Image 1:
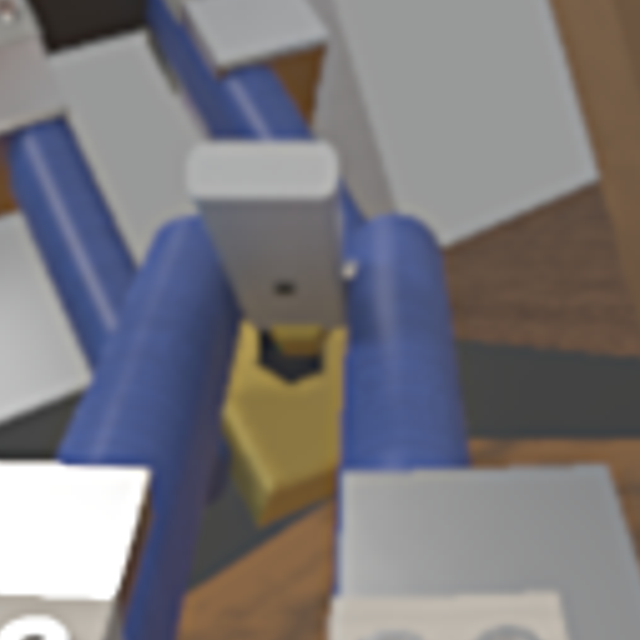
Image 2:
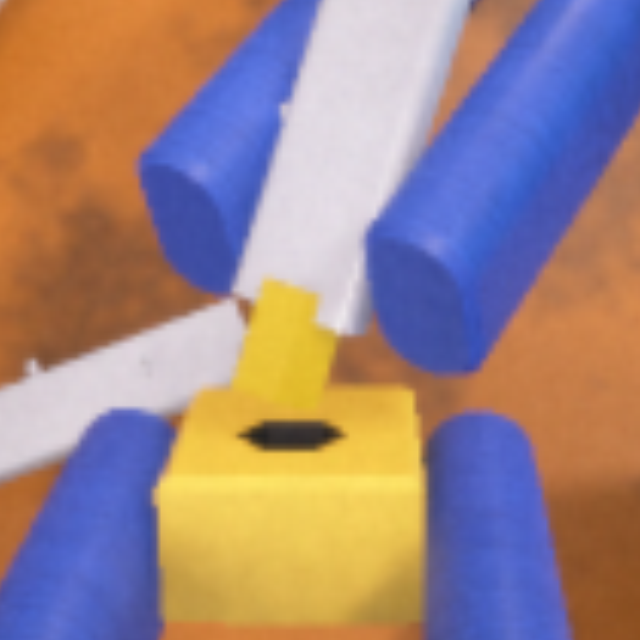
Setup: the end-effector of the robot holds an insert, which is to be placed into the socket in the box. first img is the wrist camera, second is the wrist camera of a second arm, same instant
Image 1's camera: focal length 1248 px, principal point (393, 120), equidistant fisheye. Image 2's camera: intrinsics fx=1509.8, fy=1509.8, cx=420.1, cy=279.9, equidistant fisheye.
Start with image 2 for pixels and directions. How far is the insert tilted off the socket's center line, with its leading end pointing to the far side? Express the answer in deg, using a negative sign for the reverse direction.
-7
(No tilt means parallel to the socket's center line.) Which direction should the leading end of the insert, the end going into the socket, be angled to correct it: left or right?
right
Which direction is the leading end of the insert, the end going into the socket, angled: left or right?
left
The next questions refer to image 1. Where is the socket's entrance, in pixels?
(291, 351)
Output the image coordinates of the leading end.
(302, 325)
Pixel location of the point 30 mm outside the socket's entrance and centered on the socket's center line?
(319, 251)
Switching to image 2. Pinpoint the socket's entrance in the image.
(292, 434)
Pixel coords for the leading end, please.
(273, 395)
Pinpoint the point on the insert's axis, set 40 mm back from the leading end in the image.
(381, 43)
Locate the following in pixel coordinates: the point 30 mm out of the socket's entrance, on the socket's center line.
(288, 165)
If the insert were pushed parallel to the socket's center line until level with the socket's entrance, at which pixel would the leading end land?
(274, 438)
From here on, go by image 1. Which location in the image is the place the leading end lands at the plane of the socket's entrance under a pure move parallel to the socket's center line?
(297, 340)
